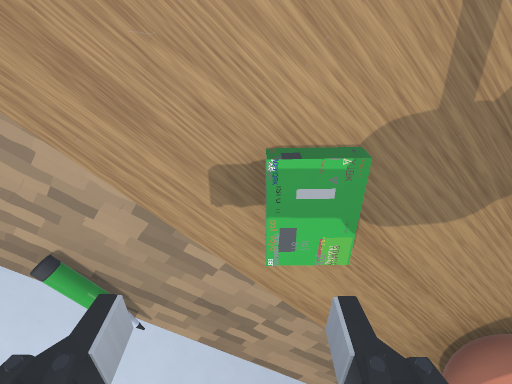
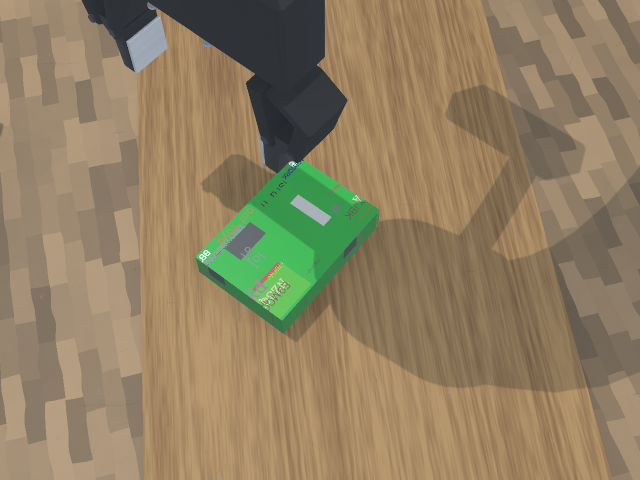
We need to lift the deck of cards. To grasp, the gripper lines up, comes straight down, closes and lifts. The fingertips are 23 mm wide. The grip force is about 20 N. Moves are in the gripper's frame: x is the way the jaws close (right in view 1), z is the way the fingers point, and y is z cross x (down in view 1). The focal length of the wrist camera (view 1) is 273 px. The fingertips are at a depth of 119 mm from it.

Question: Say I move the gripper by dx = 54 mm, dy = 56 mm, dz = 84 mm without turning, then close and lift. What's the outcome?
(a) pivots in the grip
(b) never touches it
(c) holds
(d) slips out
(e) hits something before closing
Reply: d
